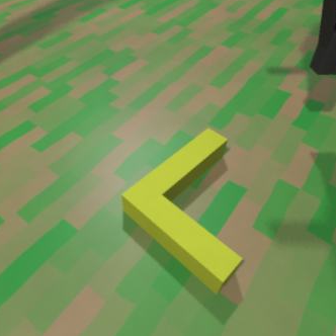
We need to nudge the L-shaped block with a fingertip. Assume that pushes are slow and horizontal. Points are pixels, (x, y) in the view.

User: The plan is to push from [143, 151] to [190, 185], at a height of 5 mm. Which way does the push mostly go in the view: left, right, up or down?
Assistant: right

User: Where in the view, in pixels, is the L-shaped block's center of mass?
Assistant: [181, 197]

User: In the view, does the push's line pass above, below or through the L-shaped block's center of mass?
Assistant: Above it

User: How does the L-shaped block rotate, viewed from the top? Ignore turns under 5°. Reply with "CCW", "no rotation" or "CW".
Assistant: CW
